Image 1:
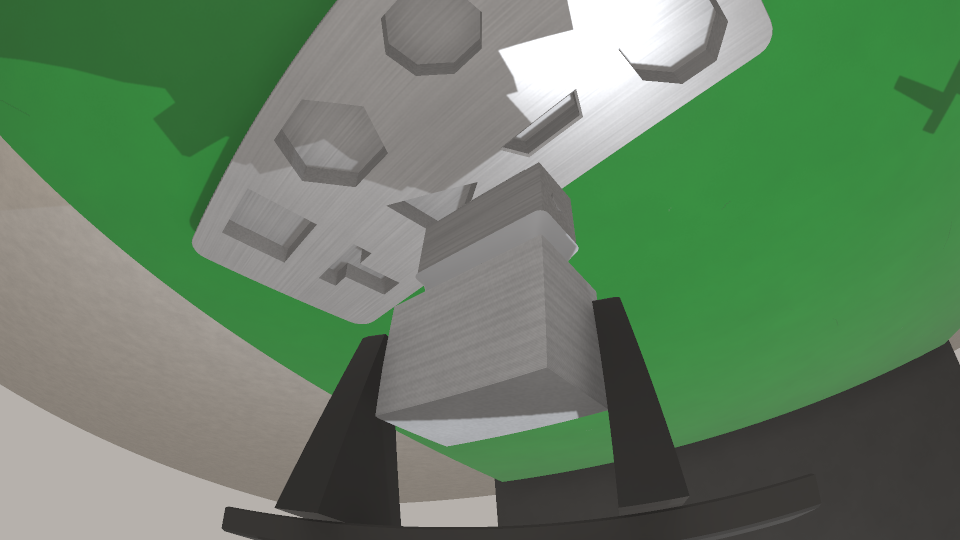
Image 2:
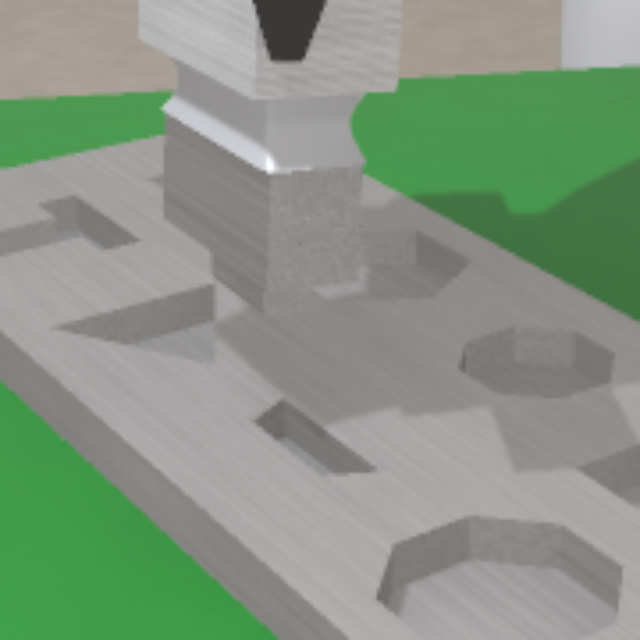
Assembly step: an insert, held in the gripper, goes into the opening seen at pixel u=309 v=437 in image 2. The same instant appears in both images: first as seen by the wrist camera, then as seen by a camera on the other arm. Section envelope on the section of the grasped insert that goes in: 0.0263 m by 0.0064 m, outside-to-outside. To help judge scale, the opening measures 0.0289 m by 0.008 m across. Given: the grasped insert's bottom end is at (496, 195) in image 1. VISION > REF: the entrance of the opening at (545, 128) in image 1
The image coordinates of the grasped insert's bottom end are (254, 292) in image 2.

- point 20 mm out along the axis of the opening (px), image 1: (557, 169)
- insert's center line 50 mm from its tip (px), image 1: (489, 344)
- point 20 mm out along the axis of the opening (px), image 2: (307, 322)
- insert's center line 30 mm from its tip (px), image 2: (260, 112)
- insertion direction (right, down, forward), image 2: [-0.02, 0.91, 0.42]
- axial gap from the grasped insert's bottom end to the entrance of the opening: 16.4 mm
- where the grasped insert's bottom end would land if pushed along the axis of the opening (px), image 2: (256, 382)
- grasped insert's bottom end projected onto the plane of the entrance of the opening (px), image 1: (491, 161)

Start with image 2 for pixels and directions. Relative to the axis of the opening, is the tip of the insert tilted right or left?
left

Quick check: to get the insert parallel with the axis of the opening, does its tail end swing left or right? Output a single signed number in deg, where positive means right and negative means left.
-4

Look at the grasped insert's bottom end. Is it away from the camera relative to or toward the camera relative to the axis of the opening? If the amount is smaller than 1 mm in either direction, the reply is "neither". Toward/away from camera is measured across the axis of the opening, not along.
away

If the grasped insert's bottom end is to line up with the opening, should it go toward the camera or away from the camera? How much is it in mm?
toward, 19.0 mm

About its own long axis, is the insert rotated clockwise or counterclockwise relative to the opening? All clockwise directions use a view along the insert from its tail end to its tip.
clockwise

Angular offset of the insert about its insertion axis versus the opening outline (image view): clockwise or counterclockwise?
clockwise

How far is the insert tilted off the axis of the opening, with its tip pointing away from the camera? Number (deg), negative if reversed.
-6

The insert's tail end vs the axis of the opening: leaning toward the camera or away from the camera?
away

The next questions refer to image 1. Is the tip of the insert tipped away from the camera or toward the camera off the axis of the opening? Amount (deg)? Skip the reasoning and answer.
away, 3°
